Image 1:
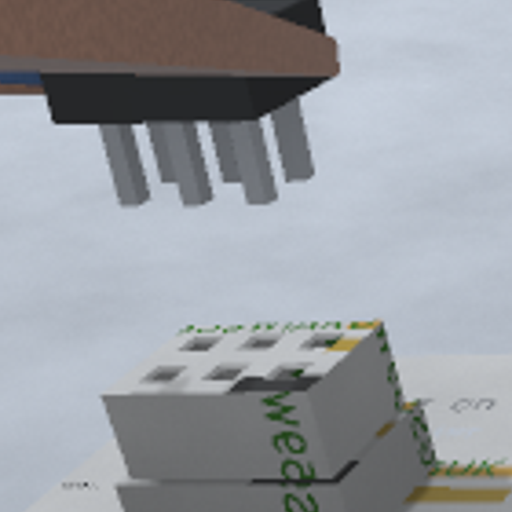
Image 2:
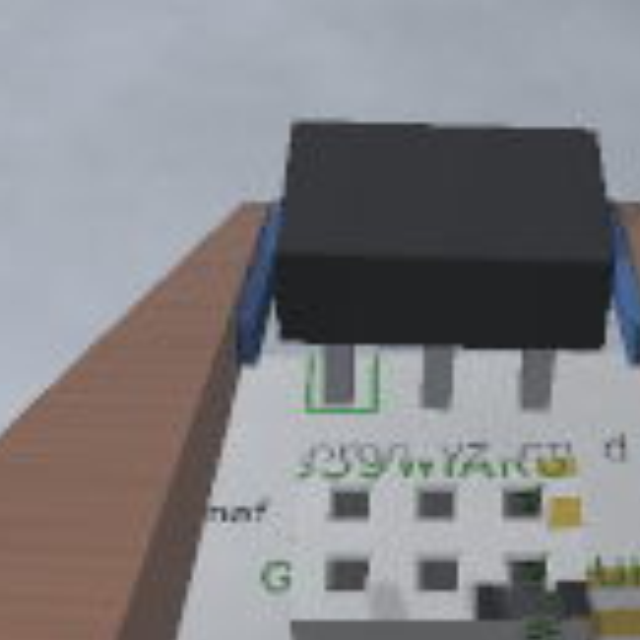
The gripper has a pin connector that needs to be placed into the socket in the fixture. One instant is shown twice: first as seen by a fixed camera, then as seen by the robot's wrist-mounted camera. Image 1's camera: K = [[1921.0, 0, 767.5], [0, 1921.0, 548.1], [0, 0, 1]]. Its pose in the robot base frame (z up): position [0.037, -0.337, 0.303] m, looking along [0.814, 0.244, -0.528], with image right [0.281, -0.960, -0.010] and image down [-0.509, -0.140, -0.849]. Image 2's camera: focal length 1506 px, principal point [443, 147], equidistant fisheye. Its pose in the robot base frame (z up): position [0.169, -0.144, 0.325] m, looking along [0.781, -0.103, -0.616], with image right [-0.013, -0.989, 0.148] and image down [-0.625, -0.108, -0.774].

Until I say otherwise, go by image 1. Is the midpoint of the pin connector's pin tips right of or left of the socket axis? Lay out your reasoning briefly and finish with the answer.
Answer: Leading end at [218, 190], socket at [243, 357]
Gap along the axis ≈ 26.7 mm
Pushed straight in, it lands at [263, 338]
Its miss has a component of 24.8 px right
Scale that way ≈ 6.05 px/mm
Offset = 24.8 / 6.05 = 4.1 mm
So: right
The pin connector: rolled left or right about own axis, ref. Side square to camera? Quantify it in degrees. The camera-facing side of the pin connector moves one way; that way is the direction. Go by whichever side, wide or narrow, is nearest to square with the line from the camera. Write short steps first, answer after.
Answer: Across its leading end, its midline runs from [147, 190] to [291, 189]
Square to the camera, that would run from [132, 206] to [302, 174]
So it's rolled about 35° left
So: left, 35°
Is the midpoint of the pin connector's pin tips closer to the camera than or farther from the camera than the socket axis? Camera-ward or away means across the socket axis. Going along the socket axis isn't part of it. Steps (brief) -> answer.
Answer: Image 1: leading end at [218, 190], socket at [243, 357]
Image 2: leading end at [436, 365], socket at [439, 537]
Let g be the gap along the axis, d the offset away from image 1's camera, and s the offset to the right in image 1
s ≈ 4.1 mm
In image 1 it looks 27.1 mm out along the axis: 0.94 g + 0.34 d = 27.1
In image 2 it looks -0.3 mm across the axis (right is positive): -0.59 d + 0.8 s = -0.3
Solving: g = 26.6 mm, d = 6.1 mm
So: farther
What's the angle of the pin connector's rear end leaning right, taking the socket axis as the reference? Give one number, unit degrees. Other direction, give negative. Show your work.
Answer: Leading end at [218, 190]
10 mm back along its center line: [203, 130]
If it were straight, that would be at [200, 131]
The difference has a component of 3.6 px right
At about 6.34 px/mm, that's 3.6 / 6.34 = 0.6 mm
Its rear end leans asin(0.6 / 10) = 3° that way, so its leading end points left
So: 3
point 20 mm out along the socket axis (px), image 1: [208, 245]
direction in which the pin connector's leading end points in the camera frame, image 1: [0.10, 0.88, 0.46]
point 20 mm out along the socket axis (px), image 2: [438, 443]
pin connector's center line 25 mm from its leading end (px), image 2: [444, 210]
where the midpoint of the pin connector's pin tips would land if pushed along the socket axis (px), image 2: [437, 495]
